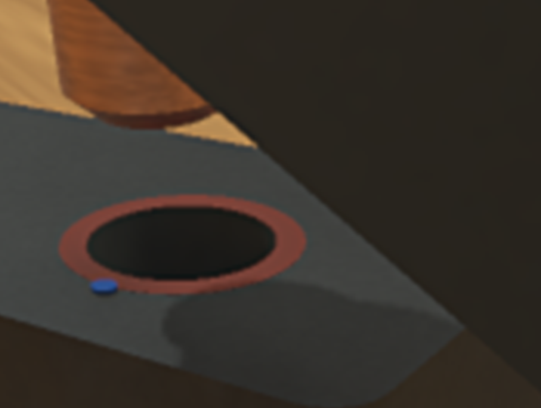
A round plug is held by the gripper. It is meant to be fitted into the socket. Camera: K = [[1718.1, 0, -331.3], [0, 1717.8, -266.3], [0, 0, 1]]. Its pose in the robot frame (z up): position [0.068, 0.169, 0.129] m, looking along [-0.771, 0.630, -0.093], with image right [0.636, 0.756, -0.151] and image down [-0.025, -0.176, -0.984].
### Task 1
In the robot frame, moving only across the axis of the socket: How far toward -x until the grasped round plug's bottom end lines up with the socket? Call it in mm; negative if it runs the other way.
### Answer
+3.4
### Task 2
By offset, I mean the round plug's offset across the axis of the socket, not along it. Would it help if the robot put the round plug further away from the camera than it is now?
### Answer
Yes
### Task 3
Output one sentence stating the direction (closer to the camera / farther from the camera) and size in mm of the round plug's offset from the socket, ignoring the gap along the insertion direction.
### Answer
The round plug is 6.2 mm closer to the camera.
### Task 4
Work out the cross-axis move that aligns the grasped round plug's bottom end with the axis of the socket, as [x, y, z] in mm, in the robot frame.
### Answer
[-3.4, 5.2, 0.0]
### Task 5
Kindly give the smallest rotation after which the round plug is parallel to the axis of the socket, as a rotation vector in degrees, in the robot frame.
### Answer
[-3, -1, 0]
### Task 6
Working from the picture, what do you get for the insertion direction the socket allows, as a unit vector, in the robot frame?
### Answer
[0.00, 0.00, -1.00]
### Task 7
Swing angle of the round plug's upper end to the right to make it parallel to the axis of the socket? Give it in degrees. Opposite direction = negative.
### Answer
+1
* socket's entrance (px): [179, 241]
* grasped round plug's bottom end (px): [157, 103]
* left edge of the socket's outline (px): [85, 246]
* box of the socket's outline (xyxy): [85, 205, 276, 281]
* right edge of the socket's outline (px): [276, 237]
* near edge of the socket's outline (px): [185, 281]
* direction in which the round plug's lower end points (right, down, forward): [0.17, 0.97, 0.14]
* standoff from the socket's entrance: 14.0 mm
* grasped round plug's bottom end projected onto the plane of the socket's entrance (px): [179, 274]
